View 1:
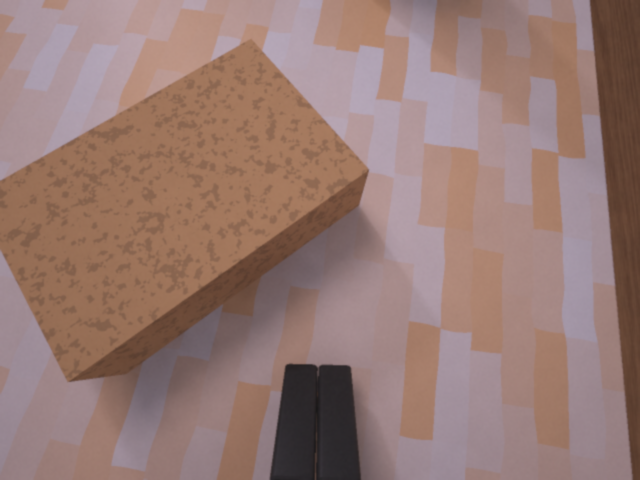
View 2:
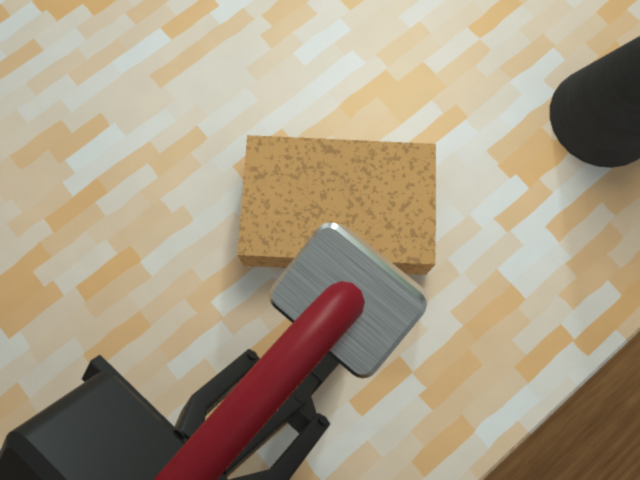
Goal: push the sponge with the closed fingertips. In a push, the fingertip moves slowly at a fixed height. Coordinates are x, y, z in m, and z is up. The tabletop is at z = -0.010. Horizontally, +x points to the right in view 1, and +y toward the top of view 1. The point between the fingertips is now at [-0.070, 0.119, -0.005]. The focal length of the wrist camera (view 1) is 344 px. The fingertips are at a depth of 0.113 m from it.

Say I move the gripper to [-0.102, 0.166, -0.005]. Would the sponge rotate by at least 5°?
No

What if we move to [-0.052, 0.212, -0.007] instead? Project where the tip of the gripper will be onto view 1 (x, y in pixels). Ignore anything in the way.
[360, 137]
